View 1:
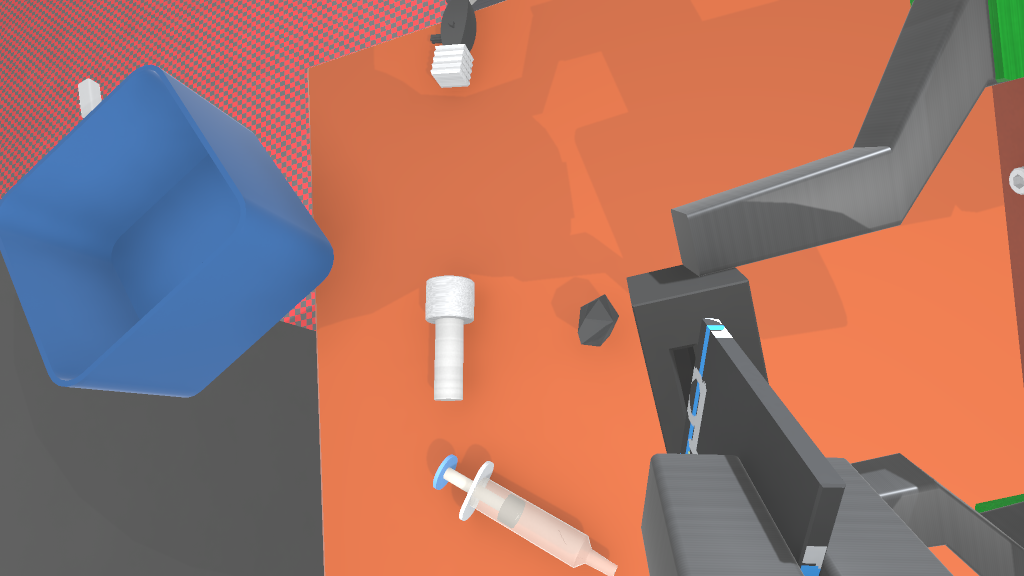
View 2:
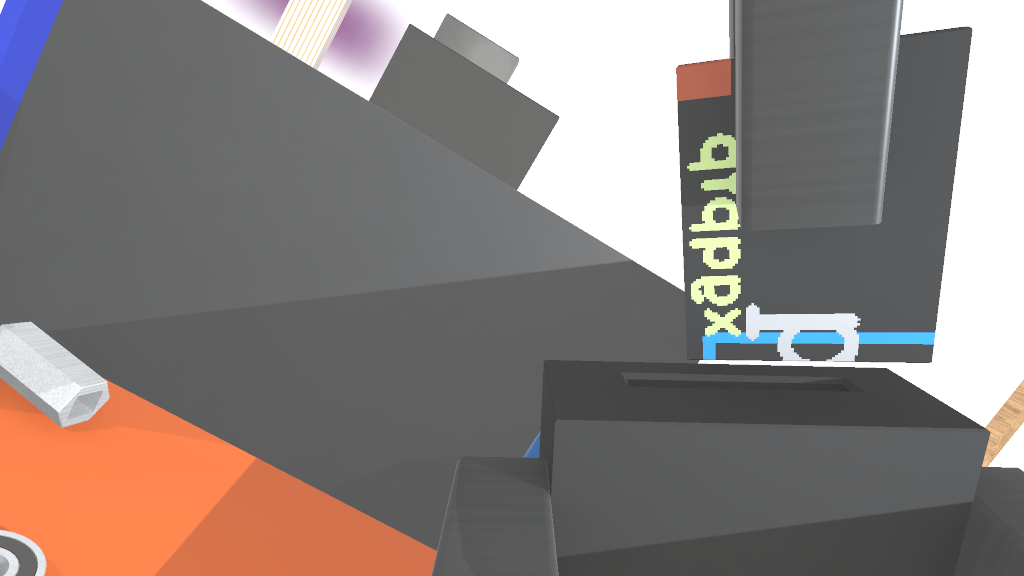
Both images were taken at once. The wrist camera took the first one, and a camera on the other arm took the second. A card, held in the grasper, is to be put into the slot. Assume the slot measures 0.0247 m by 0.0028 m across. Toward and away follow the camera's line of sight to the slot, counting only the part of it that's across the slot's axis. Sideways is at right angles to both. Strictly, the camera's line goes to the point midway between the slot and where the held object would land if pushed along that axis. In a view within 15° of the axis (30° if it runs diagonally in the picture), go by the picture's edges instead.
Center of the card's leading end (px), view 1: (696, 397)
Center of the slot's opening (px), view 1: (701, 429)
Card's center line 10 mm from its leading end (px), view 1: (720, 442)
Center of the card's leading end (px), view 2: (800, 357)
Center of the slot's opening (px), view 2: (739, 381)
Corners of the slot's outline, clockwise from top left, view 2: (627, 374), (842, 379), (856, 389), (632, 384)
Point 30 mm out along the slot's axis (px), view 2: (778, 100)
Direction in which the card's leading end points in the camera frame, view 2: [0.14, 0.93, 0.35]
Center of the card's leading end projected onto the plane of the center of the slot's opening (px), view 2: (796, 383)
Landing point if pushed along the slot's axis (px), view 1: (692, 388)

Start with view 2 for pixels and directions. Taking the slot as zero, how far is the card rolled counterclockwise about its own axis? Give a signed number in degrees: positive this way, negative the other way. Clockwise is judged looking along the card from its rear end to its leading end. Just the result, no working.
-18

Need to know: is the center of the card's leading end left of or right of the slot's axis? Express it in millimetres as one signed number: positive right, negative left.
6

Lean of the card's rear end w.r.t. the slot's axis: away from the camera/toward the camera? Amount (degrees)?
Toward, 10 degrees

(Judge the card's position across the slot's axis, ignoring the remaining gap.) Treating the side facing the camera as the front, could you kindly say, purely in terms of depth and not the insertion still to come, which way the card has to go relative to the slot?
Toward the front

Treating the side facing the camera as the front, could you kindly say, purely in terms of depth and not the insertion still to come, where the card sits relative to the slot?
Behind it

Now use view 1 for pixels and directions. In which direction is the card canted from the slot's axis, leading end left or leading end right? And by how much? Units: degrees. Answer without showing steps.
Left, 5 degrees

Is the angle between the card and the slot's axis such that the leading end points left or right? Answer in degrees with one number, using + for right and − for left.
-5
